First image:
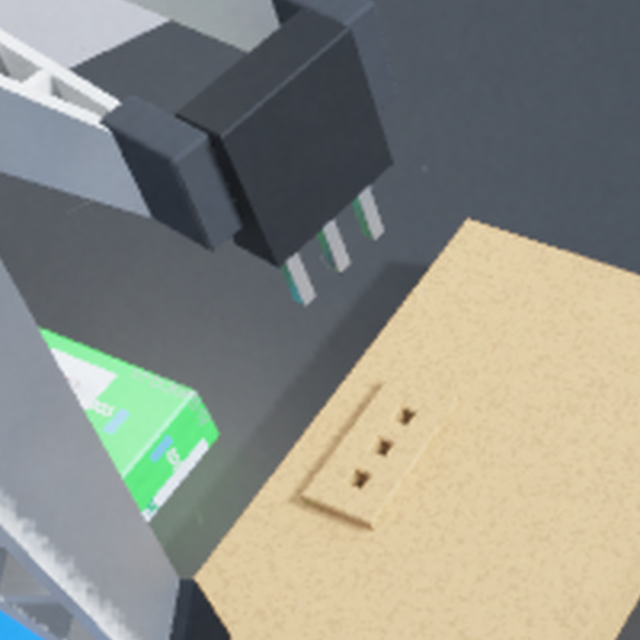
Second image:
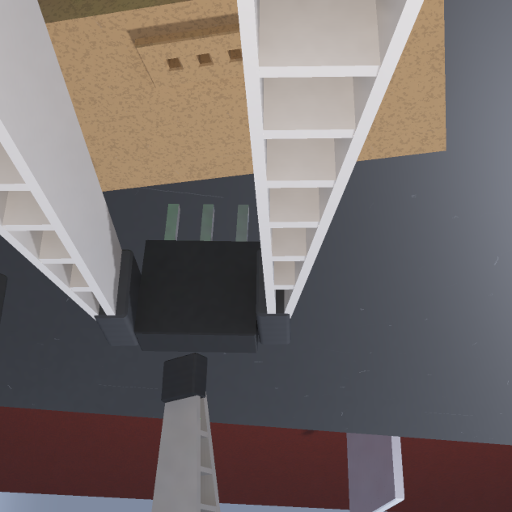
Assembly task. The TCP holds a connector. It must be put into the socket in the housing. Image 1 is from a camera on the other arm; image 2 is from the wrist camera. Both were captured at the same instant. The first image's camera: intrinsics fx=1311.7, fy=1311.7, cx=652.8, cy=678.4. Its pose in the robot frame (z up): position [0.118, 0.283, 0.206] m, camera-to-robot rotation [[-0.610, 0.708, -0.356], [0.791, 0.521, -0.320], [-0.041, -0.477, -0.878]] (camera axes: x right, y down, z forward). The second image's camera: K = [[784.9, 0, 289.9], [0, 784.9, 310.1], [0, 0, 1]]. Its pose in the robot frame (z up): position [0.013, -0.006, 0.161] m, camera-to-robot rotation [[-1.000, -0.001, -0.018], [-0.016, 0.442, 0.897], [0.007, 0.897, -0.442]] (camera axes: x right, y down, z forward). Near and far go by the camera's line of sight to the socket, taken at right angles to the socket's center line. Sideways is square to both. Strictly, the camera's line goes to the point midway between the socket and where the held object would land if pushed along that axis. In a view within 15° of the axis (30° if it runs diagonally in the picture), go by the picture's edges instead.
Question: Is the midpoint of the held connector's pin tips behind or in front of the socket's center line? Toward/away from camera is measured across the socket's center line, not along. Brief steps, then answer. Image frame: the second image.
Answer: The second image: tip at (209, 207), socket at (204, 60)
The first image: tip at (339, 265), socket at (380, 446)
Let g be the gap along the axis, d the offset away from the second image's camera, and s the offset to the right in the second image
s ≈ 2.9 mm
In the second image it looks 32.1 mm out along the axis: 0.72 g + 0.69 d - 0.01 s = 32.1
In the first image it looks 28.0 mm out along the axis: 0.65 g - 0.68 d + 0.32 s = 28.0
Solving: g = 43.2 mm, d = 1.5 mm
Final answer: behind
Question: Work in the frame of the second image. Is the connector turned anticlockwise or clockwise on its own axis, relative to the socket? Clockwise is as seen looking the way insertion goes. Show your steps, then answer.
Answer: Across its tip, its midline runs from (169, 206) to (248, 207)
Matched to the socket, that would run from (170, 210) to (247, 203)
So it's rolled about 10° clockwise
Final answer: clockwise
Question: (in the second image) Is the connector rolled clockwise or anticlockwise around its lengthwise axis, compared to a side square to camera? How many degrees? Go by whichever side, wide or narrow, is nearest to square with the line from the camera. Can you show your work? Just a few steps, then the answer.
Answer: Across its tip, its midline runs from (169, 206) to (248, 207)
Square to the camera, that would run from (168, 203) to (248, 211)
So it's rolled about 9° anticlockwise
Final answer: anticlockwise, 9°
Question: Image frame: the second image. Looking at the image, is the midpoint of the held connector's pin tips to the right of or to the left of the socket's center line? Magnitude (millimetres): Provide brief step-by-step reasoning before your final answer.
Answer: Tip at (209, 207), socket at (204, 60)
Gap along the axis ≈ 43.0 mm
Pushed straight in, it lands at (215, 65)
Its miss has a component of 11.7 px to the right
Scale that way ≈ 3.98 px/mm
Offset = 11.7 / 3.98 = 2.9 mm
Final answer: right, 2.9 mm
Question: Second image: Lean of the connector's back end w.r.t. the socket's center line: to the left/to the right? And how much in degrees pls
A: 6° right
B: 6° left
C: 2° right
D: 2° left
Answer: D
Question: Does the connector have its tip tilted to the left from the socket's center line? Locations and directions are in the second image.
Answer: no
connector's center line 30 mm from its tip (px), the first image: (275, 99)
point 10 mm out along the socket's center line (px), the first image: (368, 410)
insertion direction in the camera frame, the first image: [0.04, 0.48, 0.88]
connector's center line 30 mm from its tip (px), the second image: (198, 323)
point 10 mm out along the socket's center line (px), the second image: (202, 90)
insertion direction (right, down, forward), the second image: [-0.01, -0.90, 0.44]
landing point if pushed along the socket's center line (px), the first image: (398, 441)
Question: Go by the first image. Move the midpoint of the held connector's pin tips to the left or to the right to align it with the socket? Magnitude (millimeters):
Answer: left, 3.3 mm
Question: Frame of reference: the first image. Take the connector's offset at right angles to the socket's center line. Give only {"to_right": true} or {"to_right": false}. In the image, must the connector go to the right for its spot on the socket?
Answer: {"to_right": false}
